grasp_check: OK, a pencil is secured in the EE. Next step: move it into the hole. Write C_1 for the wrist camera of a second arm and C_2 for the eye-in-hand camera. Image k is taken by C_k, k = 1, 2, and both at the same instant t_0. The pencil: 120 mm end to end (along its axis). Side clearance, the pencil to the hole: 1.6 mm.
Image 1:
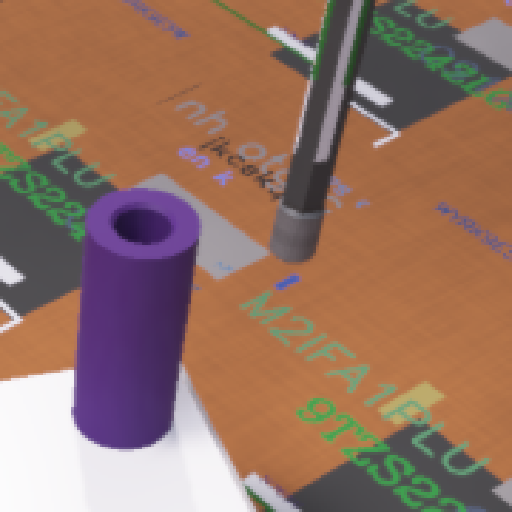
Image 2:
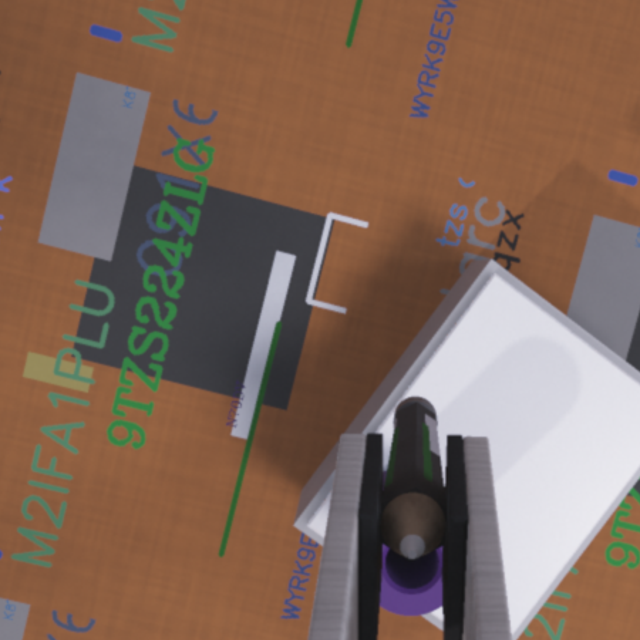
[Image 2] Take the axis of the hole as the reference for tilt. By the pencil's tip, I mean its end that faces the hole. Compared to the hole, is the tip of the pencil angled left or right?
Right.
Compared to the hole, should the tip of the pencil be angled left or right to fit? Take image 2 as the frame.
Left.
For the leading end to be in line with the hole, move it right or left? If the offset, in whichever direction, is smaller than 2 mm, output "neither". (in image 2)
neither
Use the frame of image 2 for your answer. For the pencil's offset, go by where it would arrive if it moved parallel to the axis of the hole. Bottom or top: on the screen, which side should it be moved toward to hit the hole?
bottom
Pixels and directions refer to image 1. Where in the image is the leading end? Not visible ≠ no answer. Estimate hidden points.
[291, 252]
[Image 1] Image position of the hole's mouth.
[143, 222]
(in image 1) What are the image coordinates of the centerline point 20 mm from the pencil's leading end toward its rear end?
[312, 164]
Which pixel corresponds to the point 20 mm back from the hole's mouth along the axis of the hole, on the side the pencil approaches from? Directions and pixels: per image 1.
[152, 141]
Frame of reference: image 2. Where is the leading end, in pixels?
[415, 416]
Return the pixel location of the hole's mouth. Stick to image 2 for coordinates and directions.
[412, 563]
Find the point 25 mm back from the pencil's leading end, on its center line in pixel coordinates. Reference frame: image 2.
[415, 433]
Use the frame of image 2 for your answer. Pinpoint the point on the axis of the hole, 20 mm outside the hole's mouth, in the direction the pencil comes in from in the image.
[417, 588]
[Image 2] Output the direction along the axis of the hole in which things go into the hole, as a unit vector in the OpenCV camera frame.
[-0.08, -0.11, 0.99]
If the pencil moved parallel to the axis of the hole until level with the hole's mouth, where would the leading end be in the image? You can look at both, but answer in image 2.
[413, 411]
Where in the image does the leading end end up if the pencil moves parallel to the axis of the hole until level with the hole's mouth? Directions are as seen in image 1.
[283, 290]
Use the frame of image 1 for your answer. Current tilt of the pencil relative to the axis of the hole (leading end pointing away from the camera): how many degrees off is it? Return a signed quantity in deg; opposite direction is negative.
-3
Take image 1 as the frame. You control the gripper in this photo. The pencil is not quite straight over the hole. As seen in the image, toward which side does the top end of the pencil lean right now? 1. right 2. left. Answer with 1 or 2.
1
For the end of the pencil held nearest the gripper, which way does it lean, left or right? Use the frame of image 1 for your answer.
right
